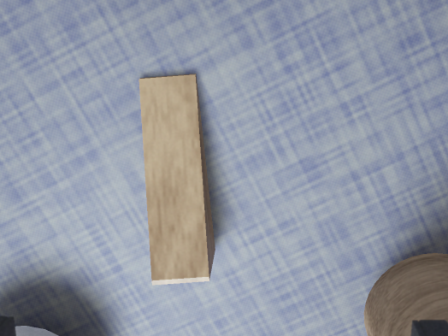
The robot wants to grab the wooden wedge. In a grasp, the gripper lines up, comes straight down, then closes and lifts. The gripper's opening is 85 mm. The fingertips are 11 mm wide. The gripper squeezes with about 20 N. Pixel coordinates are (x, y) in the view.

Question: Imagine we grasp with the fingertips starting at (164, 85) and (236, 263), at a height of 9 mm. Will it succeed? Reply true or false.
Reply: false
